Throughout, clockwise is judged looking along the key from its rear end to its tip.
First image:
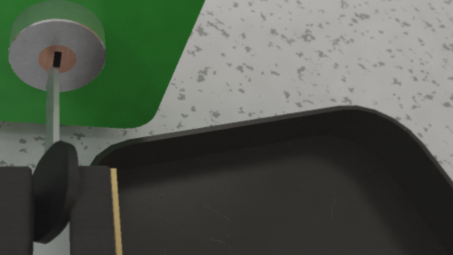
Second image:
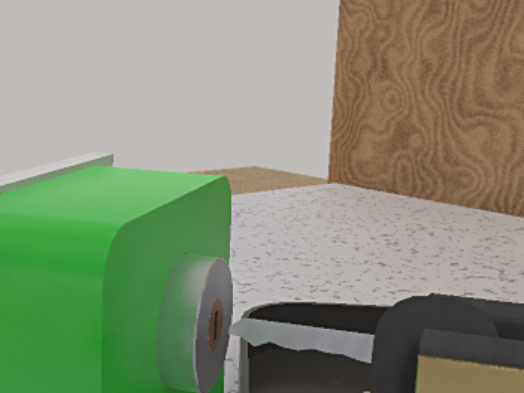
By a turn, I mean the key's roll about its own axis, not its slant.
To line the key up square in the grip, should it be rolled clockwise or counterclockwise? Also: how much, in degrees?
counterclockwise, 27 deg
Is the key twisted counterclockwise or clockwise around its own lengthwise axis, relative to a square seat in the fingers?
clockwise
